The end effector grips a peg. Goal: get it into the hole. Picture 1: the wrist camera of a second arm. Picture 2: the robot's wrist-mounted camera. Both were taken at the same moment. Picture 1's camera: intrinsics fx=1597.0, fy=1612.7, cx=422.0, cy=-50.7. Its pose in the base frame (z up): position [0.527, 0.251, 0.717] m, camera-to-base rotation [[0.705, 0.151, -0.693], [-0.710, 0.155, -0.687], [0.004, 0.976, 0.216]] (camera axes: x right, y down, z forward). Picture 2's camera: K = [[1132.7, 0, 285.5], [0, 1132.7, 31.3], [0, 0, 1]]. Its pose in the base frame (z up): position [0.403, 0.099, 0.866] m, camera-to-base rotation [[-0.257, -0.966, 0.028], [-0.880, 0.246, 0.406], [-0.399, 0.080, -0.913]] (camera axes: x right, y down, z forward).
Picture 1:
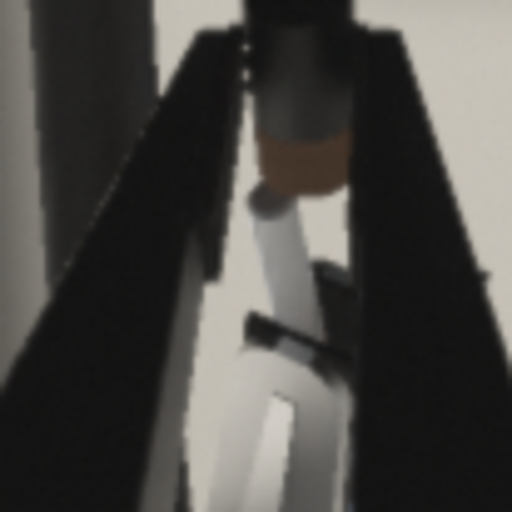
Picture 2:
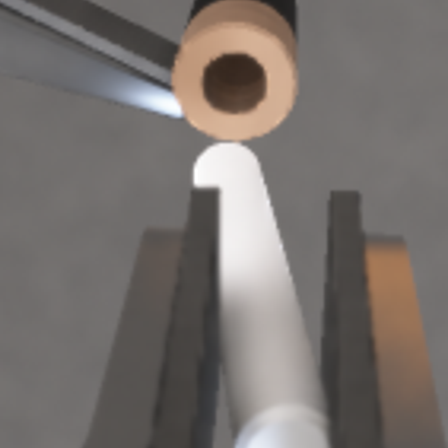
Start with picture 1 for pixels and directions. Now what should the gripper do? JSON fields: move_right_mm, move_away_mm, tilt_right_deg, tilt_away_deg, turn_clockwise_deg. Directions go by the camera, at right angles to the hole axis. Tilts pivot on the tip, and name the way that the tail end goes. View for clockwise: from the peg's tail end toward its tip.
{"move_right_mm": 4.6, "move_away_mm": -2.5, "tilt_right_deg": -4, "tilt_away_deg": -7, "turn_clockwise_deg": 0}
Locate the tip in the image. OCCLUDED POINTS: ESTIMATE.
[270, 196]
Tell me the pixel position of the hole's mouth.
[310, 162]
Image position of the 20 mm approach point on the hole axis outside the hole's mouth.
[319, 285]
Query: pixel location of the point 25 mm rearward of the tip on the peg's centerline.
[297, 316]
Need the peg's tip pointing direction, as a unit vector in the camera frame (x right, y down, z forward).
[-0.06, -0.69, -0.72]
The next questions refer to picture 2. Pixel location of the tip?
[226, 170]
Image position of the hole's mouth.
[234, 83]
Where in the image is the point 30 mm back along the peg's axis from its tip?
[271, 378]
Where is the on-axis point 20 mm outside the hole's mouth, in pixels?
[221, 176]
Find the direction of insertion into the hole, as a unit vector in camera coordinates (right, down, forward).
[0.01, -0.29, 0.96]
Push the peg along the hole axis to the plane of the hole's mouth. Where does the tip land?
[230, 138]
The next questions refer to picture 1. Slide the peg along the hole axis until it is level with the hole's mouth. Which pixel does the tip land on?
[266, 149]
